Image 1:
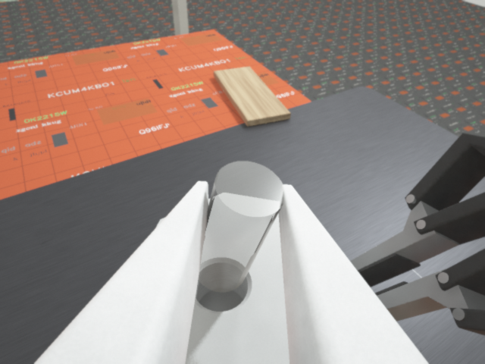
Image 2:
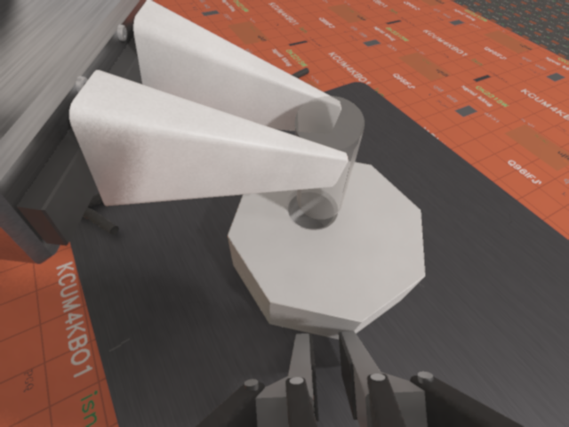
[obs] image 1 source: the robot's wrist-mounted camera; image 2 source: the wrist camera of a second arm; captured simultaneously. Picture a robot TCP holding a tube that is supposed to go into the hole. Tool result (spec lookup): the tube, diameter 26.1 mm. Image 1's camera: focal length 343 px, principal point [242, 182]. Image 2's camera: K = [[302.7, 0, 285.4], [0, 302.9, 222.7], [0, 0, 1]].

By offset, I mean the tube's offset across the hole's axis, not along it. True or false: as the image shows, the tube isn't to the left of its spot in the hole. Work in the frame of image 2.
True
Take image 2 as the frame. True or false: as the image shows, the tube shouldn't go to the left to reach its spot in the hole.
False
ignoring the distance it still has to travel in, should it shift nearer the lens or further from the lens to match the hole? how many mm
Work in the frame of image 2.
nearer the lens, 1.1 mm
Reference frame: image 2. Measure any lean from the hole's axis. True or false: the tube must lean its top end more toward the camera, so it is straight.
False
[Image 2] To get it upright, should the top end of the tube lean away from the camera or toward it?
away
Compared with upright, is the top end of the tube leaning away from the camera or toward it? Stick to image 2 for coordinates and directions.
toward
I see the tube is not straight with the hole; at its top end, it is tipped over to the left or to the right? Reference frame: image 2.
It is tipped to the left.
